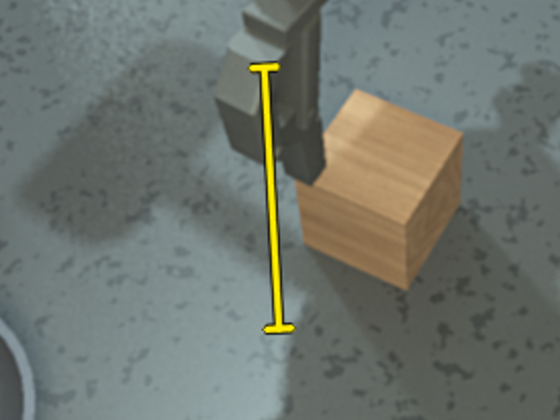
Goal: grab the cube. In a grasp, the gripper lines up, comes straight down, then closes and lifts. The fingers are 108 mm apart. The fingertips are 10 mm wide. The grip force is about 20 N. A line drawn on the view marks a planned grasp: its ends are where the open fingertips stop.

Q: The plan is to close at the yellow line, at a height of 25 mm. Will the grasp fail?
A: Yes.
